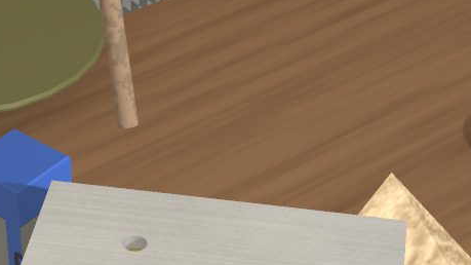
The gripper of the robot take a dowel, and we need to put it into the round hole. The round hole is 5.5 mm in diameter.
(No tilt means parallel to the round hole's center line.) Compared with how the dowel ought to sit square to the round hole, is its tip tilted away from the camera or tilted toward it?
Toward it
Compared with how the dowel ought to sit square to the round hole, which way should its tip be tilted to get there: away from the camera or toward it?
Away from the camera
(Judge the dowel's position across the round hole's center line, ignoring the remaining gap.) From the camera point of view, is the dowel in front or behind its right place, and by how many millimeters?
Behind, 1.1 mm
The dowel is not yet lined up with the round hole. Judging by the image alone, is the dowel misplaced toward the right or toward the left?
Toward the left
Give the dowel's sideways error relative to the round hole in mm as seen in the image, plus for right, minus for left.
-1.3 mm
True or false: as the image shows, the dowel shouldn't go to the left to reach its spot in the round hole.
True
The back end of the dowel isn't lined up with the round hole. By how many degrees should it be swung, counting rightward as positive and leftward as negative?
+7°
